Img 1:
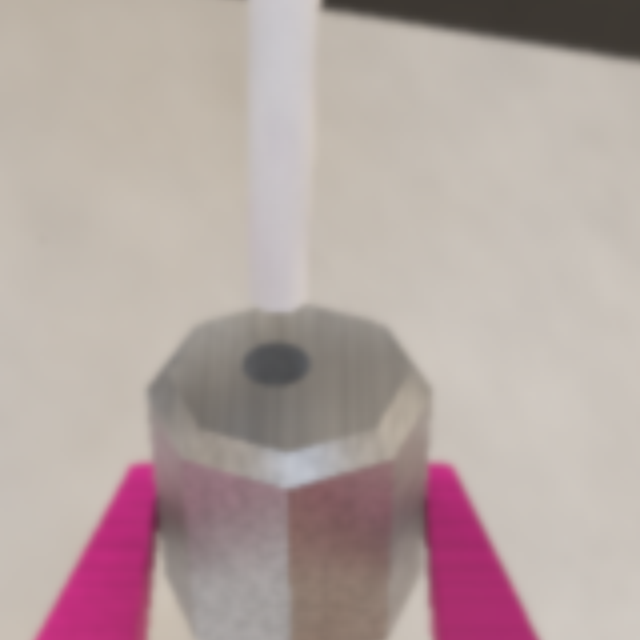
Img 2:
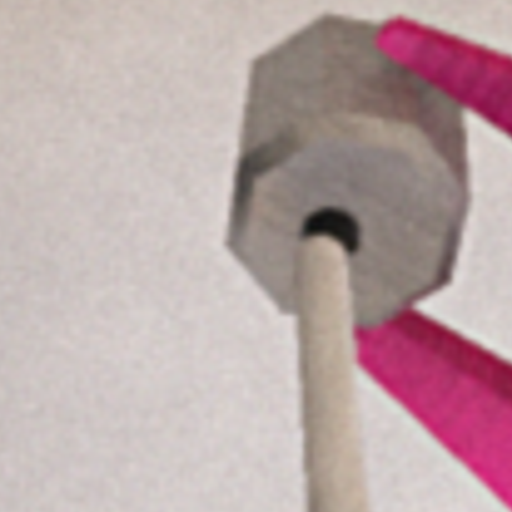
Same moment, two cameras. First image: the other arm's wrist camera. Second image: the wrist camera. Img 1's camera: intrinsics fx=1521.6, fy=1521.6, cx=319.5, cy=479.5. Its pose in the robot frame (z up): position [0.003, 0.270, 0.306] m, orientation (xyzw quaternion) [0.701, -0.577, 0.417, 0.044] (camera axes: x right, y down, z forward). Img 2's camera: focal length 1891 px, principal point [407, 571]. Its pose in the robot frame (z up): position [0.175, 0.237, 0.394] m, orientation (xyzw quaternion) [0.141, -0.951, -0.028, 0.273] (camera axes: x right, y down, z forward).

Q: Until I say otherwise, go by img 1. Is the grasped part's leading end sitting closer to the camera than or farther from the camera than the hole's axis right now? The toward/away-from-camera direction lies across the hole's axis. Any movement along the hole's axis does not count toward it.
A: farther
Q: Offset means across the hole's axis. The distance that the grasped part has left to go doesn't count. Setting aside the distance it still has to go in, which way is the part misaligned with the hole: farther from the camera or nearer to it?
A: Farther
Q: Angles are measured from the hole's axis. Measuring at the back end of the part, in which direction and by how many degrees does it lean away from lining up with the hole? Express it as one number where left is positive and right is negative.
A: -2°
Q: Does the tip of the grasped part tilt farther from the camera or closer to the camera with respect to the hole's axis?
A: farther
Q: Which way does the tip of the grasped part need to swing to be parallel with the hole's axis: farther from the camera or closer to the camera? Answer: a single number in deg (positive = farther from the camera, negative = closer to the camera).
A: -3
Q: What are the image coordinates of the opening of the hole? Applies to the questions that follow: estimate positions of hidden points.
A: [276, 363]
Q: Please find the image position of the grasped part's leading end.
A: [278, 293]
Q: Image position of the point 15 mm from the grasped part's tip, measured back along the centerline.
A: [280, 151]
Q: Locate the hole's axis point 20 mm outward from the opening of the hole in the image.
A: [271, 176]
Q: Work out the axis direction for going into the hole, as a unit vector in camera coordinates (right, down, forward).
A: [0.00, 0.73, 0.69]
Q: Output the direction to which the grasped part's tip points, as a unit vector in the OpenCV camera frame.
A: [-0.03, 0.69, 0.73]
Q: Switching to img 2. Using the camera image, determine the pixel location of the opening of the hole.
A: [330, 234]
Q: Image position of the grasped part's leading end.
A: [319, 259]
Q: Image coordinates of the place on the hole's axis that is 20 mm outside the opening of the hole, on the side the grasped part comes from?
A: [325, 334]
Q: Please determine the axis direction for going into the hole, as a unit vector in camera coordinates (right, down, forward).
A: [-0.01, -0.62, 0.78]
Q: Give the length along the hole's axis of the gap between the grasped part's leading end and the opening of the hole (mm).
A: 7.0
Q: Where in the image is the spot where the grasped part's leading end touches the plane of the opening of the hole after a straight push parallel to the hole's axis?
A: [321, 226]
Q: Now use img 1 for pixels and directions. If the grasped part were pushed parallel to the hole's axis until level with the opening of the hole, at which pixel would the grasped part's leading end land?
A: [279, 354]
